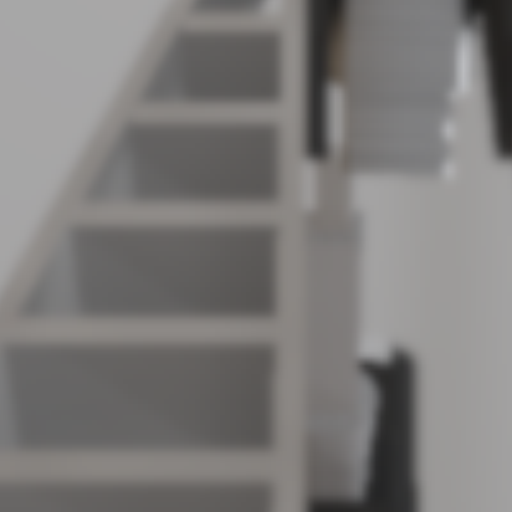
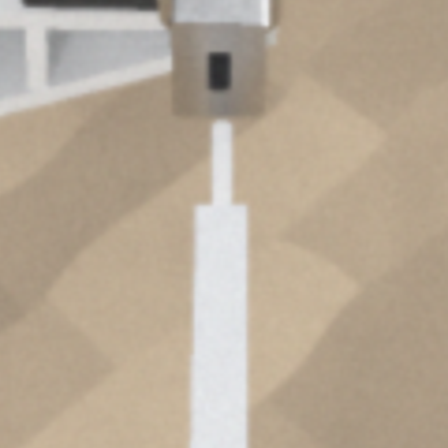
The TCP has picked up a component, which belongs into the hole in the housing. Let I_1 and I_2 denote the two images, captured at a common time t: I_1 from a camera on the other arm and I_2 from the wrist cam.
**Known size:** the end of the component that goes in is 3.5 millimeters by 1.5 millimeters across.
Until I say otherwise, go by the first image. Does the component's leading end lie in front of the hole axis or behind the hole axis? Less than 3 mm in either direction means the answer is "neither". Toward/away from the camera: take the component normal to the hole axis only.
neither
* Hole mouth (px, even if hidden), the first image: (395, 142)
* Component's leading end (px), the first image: (334, 149)
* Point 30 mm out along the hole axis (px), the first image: (386, 351)
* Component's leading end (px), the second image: (222, 137)
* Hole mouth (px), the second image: (218, 71)
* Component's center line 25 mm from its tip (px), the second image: (219, 374)
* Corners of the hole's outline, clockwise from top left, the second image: (206, 51), (231, 51), (231, 91), (206, 90)
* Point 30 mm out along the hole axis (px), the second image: (215, 363)
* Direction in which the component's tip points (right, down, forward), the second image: [0.01, -0.83, 0.55]
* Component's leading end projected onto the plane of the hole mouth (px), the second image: (222, 124)
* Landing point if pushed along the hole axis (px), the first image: (334, 137)
